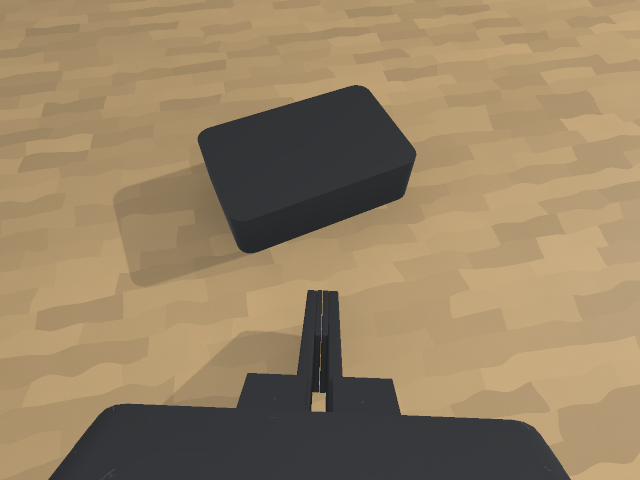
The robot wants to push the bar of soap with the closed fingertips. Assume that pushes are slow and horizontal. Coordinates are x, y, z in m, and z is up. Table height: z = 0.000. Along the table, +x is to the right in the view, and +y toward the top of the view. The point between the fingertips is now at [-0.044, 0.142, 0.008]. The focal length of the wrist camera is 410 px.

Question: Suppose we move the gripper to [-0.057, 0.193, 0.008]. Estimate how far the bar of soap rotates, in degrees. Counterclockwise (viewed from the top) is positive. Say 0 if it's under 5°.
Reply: -15

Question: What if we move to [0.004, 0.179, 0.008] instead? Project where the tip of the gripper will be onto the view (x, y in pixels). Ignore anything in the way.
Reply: [438, 230]

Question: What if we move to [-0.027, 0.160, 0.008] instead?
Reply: [364, 271]
